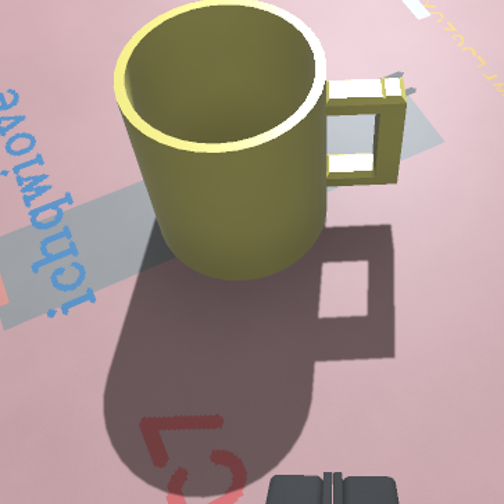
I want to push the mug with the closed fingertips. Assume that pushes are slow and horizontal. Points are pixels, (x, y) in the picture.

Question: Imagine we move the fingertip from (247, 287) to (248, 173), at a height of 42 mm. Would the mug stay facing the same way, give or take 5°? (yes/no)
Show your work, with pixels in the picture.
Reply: In the picture, it goes mostly up.
The center of mass is at (251, 153). Projected to the push's height, it's at (249, 143).
The push's line passes through the center of mass.
Pushing up, through the center of mass, slides it with almost no turn.
Answer: yes
